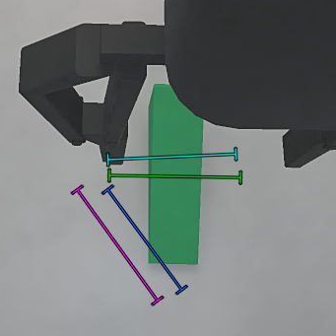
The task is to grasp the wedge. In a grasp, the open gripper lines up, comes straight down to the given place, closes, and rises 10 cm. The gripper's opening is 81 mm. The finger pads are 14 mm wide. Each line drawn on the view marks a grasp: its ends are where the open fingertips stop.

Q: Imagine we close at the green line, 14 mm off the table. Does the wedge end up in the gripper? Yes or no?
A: Yes
